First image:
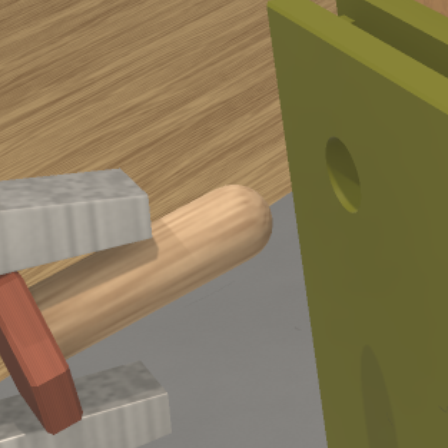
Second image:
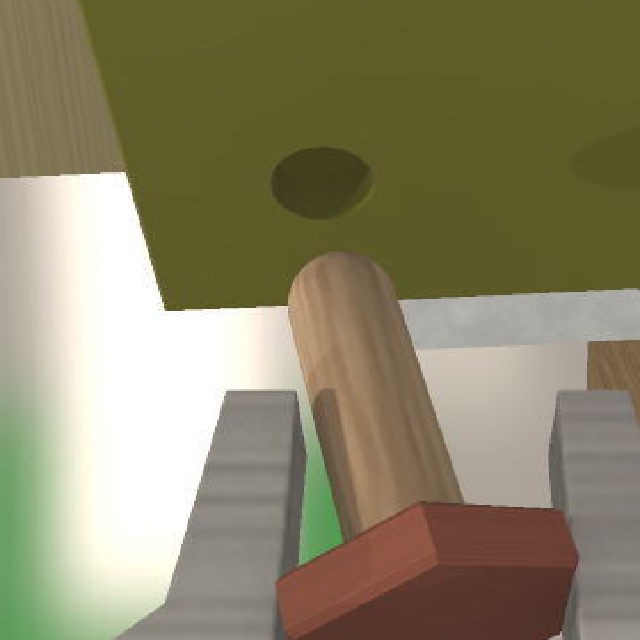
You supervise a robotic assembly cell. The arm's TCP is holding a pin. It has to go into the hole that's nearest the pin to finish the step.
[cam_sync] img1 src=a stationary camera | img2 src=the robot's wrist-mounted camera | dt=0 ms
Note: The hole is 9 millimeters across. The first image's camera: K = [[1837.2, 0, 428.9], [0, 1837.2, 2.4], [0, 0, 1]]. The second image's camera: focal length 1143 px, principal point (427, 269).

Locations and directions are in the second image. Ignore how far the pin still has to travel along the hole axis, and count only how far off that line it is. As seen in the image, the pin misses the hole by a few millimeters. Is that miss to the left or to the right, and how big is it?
To the right, 0.7 mm
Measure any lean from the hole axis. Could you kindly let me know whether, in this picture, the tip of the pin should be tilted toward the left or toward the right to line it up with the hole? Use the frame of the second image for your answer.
The tip should be tilted toward the right.
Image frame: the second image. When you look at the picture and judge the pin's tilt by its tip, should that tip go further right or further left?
The tip should go further right.
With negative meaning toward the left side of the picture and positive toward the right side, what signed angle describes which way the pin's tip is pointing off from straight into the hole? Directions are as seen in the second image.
-12°
